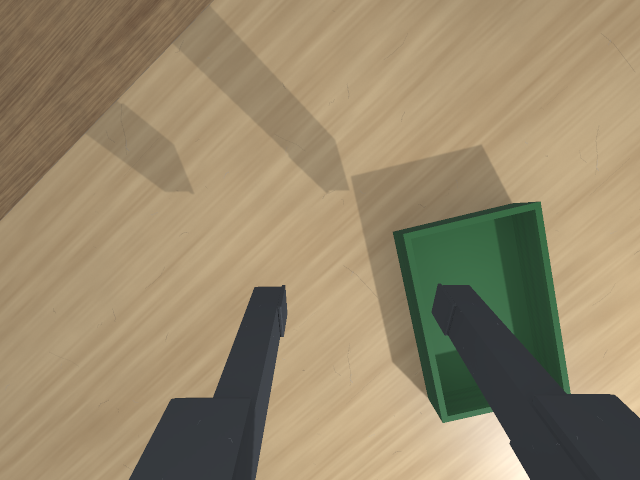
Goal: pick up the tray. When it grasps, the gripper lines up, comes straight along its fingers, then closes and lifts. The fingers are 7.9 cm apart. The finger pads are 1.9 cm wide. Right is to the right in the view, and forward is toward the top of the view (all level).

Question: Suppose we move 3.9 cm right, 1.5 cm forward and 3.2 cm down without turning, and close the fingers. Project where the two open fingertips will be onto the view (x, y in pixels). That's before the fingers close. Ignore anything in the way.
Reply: (352, 260) and (473, 259)

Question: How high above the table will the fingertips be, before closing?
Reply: 1.3 cm

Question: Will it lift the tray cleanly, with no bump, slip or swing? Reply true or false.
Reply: true
